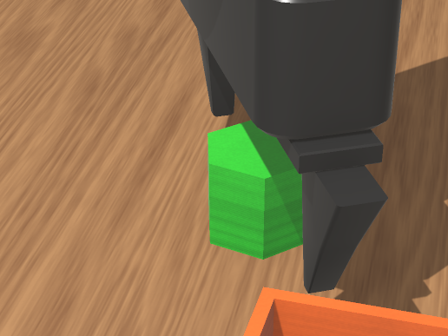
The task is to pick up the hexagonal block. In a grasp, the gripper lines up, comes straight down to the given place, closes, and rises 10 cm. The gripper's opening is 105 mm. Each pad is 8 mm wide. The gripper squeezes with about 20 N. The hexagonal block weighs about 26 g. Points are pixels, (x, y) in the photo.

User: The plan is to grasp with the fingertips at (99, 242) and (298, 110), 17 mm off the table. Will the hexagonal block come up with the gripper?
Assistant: No
